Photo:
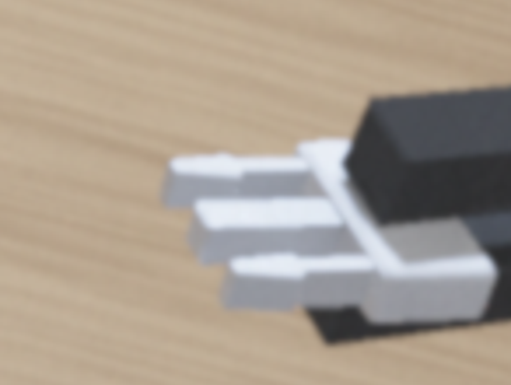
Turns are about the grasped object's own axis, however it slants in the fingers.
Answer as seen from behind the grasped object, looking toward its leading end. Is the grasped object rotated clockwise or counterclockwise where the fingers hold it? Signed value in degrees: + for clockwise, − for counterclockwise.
8.9

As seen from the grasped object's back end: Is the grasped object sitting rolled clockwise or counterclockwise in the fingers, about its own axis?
clockwise
